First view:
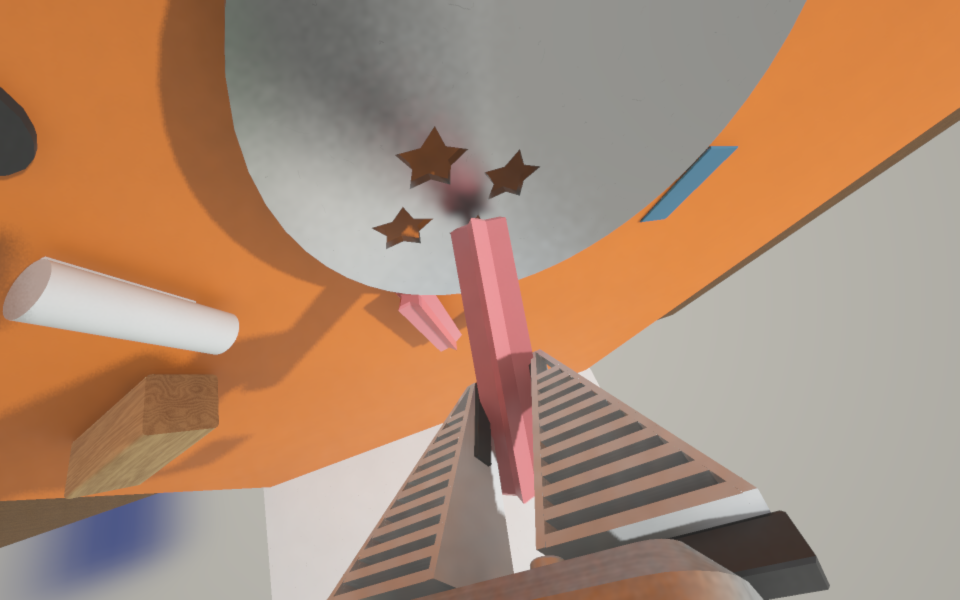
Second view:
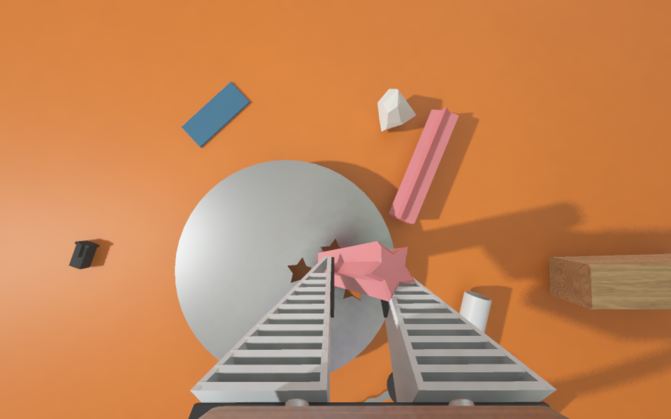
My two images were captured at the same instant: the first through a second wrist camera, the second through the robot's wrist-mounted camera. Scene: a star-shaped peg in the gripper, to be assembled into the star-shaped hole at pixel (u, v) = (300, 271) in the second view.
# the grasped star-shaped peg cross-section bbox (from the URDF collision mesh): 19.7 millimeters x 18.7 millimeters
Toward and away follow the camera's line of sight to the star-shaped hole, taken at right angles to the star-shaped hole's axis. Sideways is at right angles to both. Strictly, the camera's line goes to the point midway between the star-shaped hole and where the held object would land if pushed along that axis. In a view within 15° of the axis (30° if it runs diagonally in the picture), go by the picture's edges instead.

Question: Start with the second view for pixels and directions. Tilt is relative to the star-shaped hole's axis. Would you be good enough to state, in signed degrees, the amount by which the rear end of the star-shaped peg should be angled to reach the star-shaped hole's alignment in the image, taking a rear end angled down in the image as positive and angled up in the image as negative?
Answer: +12°
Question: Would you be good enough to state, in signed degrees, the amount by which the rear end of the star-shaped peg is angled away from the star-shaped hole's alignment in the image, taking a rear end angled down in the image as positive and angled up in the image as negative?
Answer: -12°
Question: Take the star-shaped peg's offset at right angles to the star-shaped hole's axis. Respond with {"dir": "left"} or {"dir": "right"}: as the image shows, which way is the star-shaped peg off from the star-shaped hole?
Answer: {"dir": "right"}
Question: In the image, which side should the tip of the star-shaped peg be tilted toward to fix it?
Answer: Right
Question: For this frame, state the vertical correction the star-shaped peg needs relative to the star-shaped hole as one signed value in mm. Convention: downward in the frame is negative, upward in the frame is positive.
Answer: -5 mm
